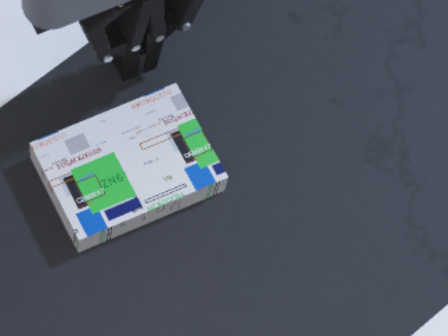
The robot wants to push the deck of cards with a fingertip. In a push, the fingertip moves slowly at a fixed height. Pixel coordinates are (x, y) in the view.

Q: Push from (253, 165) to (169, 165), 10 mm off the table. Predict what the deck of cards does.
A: It slides along with almost no turn.
